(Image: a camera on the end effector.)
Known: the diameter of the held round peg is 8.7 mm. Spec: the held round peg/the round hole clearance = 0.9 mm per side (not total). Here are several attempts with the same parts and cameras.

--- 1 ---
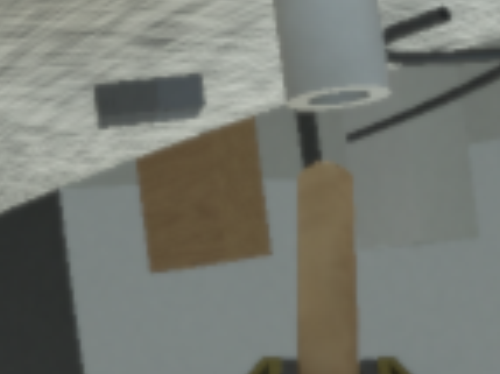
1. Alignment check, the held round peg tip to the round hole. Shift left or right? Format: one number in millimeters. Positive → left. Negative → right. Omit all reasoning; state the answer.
-3.7
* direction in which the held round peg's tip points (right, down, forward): [0.00, -0.94, 0.34]

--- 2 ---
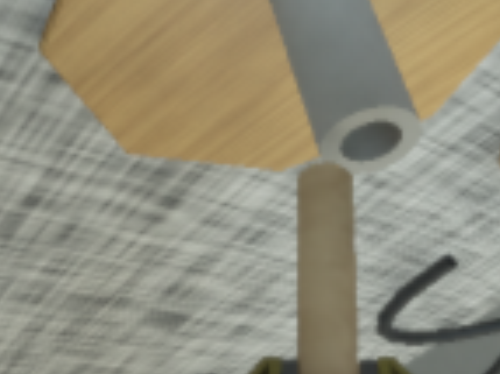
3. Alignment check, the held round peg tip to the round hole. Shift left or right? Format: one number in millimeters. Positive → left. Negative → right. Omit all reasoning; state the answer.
-8.5
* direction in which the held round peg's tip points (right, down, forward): [0.00, -0.94, 0.34]

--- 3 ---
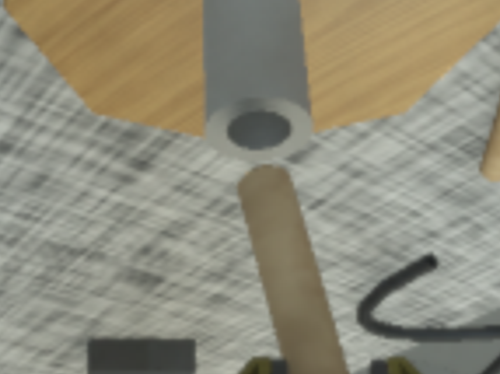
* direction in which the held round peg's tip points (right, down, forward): [-0.24, -0.92, 0.31]

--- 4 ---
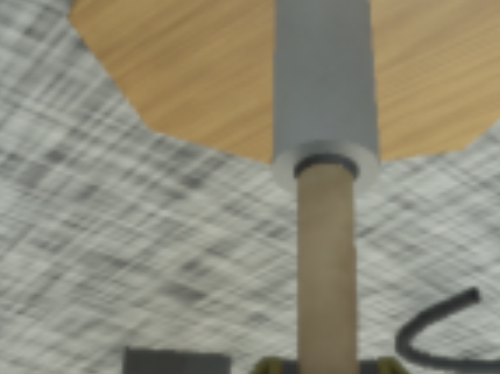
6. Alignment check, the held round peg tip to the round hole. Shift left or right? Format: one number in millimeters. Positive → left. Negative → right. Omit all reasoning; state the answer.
-0.1
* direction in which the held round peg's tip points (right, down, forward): [0.00, -0.94, 0.34]

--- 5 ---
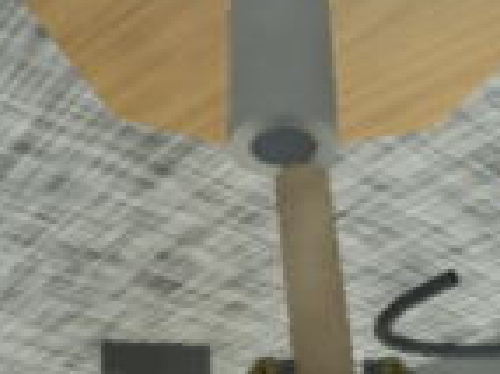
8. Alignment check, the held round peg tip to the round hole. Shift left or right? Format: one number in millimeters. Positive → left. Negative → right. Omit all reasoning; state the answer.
2.5
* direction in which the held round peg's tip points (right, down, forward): [-0.10, -0.94, 0.33]

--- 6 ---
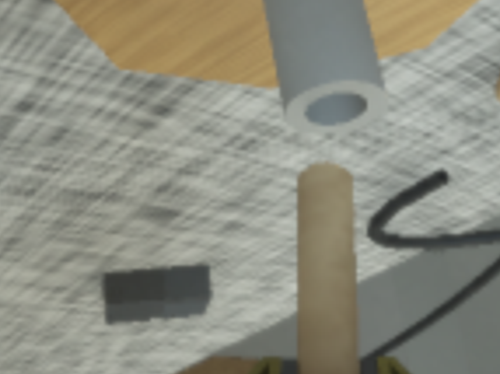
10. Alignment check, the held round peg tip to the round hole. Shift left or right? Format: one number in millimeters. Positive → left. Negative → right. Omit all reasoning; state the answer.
-3.8
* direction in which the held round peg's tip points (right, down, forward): [0.00, -0.94, 0.34]

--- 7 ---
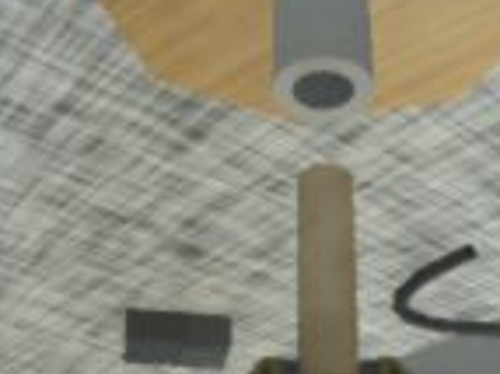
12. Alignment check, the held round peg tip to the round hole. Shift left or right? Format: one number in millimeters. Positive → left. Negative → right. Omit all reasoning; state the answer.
0.0
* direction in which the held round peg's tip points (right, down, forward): [0.00, -0.94, 0.34]

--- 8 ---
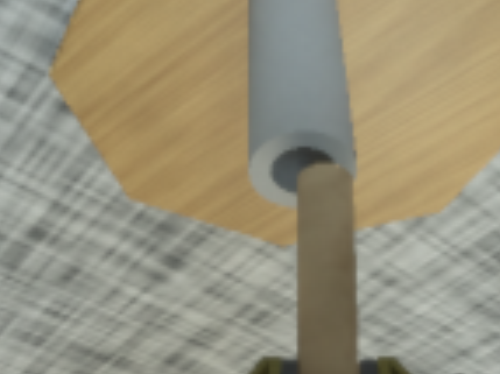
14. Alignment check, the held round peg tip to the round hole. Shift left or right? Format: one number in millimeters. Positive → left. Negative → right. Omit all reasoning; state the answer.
3.4
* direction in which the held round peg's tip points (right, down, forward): [0.00, -0.94, 0.34]
